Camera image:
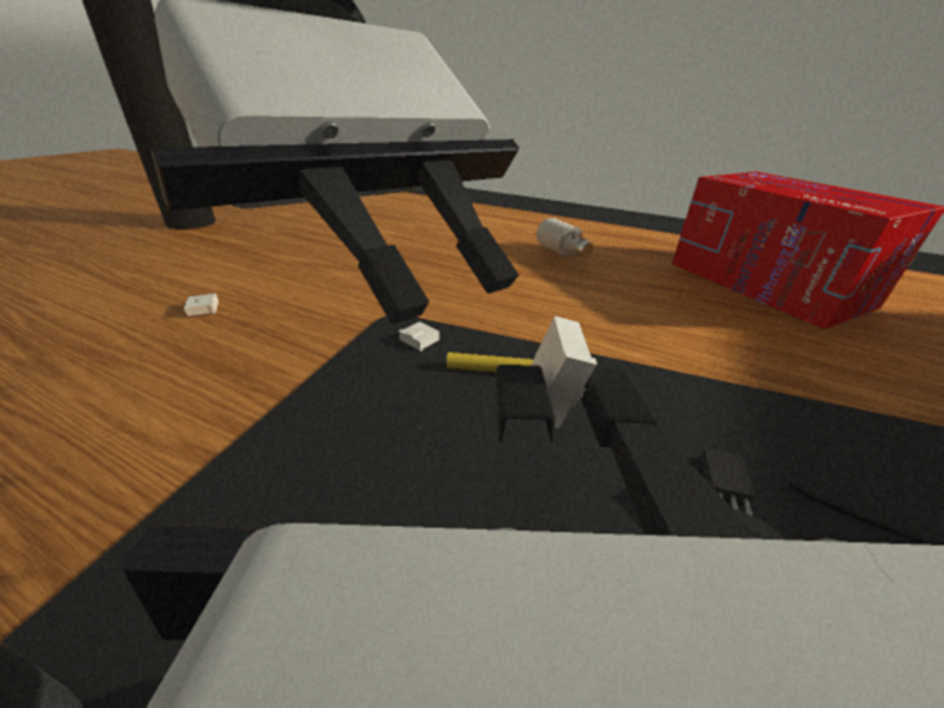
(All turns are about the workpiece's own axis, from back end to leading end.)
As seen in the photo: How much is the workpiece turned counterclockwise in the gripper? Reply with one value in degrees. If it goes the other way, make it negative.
-15

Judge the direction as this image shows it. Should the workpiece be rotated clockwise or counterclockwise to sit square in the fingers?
Counterclockwise

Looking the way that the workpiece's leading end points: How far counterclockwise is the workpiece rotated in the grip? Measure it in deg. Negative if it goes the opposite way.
-15

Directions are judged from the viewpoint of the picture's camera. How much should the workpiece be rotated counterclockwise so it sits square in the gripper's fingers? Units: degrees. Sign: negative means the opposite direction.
15
